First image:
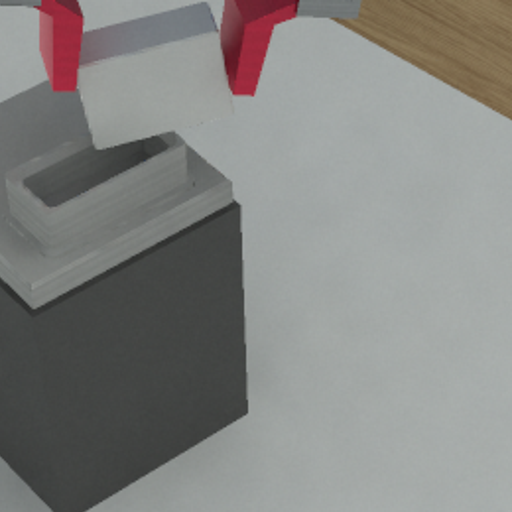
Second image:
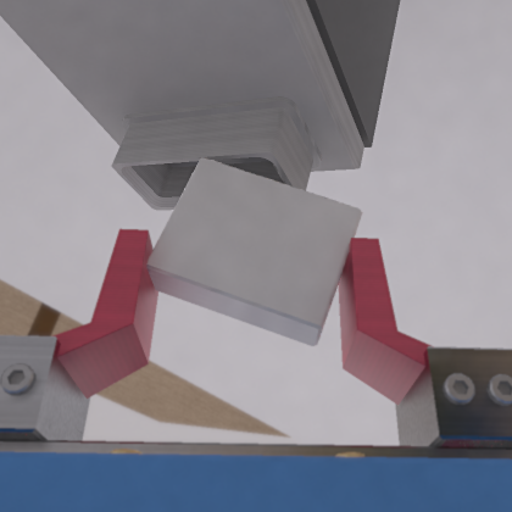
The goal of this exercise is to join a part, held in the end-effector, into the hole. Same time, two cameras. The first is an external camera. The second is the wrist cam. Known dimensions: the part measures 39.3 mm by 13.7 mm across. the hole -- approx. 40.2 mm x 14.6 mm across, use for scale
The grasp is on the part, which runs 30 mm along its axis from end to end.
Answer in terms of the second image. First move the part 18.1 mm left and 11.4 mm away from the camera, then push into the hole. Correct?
Not yet. Swing the part's rear end 6.7 degrees right and 2.6 degrees towards the camera, pivoting on its leading end. Roll it 24.8 degrees counterclockwise, as seen from its rear end. Then make that move, and push it straight in.
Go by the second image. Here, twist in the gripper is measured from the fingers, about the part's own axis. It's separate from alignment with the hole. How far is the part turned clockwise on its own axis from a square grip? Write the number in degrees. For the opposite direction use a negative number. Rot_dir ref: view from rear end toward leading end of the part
-1.0
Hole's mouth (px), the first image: (95, 158)
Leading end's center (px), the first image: (160, 118)
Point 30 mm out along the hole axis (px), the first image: (86, 70)
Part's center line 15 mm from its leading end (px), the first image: (151, 76)
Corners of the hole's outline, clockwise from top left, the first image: (19, 175), (139, 114), (171, 141), (50, 203)
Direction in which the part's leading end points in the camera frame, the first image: [0.08, 0.59, 0.81]
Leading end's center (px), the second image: (280, 196)
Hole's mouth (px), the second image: (205, 184)
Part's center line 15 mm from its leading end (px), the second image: (257, 250)
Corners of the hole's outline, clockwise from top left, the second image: (126, 171), (264, 162), (288, 198), (157, 203)
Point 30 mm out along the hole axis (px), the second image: (169, 290)
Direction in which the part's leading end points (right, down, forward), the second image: [0.33, -0.84, 0.42]
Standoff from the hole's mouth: 3.7 mm
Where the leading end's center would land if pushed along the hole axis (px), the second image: (283, 184)
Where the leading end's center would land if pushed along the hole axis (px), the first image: (161, 128)
